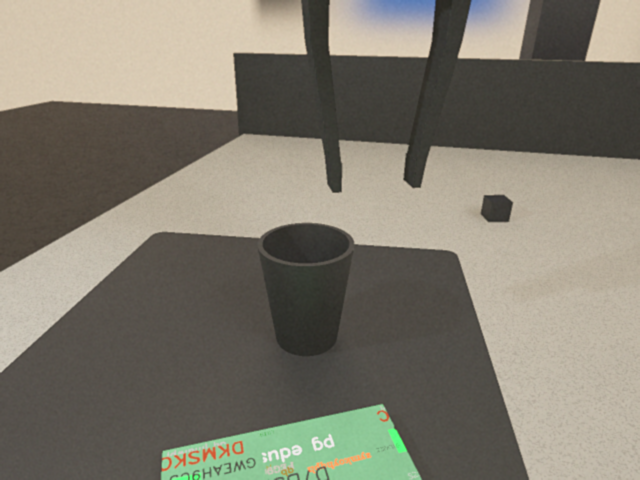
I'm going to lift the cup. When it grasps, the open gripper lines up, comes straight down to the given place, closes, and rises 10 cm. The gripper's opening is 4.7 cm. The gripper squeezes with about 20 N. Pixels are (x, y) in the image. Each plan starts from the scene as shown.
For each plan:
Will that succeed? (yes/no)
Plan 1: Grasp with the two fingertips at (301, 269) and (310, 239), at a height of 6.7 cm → yes
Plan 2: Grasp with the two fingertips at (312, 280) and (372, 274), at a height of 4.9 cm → yes
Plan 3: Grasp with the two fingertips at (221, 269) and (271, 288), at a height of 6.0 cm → no
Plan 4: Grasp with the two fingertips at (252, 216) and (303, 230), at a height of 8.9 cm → no
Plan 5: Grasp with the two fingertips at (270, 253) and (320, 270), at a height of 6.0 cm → yes
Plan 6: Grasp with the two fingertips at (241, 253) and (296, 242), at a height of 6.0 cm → no
